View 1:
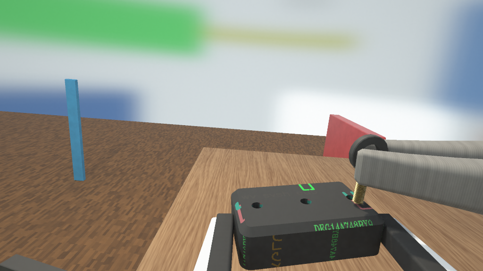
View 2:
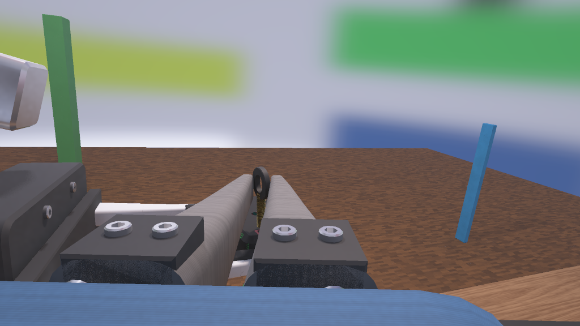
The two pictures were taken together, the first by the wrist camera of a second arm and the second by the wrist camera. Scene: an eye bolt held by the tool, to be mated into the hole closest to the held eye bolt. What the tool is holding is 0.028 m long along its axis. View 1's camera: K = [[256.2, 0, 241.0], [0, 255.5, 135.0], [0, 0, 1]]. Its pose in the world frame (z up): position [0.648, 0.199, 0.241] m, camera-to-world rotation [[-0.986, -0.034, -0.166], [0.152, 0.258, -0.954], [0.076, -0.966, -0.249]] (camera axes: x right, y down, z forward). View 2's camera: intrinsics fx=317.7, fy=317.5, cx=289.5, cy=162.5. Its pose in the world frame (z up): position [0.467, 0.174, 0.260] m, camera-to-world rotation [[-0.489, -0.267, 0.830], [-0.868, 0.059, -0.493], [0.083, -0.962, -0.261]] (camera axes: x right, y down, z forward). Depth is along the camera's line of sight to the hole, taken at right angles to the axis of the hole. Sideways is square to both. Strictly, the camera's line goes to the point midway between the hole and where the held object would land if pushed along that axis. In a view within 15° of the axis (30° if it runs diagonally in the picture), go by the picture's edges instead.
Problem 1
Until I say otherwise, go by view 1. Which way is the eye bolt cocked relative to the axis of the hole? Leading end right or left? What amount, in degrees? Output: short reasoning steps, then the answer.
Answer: Leading end at (357, 201)
20 mm back along its center line: (368, 154)
If it were straight, that would be at (364, 154)
The difference has a component of 3.8 px right
At about 3.01 px/mm, that's 3.8 / 3.01 = 1.3 mm
Its tail end leans asin(1.3 / 20) = 4° that way, so its leading end points left
Final answer: left, 4°
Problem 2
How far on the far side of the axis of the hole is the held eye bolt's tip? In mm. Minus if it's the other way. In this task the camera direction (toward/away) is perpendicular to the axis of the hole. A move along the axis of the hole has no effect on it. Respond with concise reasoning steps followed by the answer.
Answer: View 1: leading end at (357, 201), hole at (351, 197)
View 2: leading end at (261, 226), hole at (273, 228)
Let g be the gap along the axis, d the offset away from view 1's camera, and s the offset to the right in view 1
s ≈ 2.3 mm
In view 1 it looks -1.1 mm out along the axis: 0.89 g + 0.46 d = -1.1
In view 2 it looks -5.6 mm across the axis (right is positive): 0.99 d - 0.14 s = -5.6
Solving: g = 1.5 mm, d = -5.3 mm
Final answer: -5.3
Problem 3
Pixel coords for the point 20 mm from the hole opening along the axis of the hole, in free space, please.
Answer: (358, 152)
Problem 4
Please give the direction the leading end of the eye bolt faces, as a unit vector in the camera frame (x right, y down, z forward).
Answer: [-0.06, 0.95, 0.30]
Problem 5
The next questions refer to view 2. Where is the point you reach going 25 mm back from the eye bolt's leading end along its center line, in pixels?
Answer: (261, 173)
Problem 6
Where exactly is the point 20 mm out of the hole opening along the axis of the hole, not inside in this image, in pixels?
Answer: (274, 186)
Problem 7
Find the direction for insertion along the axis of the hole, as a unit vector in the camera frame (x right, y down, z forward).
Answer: [-0.03, 0.98, 0.21]
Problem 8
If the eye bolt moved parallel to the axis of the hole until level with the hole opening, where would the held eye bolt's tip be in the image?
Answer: (261, 229)
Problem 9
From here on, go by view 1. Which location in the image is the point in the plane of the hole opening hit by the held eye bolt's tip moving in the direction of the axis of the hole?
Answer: (357, 205)
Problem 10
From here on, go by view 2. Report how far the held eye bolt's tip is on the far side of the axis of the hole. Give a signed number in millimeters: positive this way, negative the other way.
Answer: -1.4
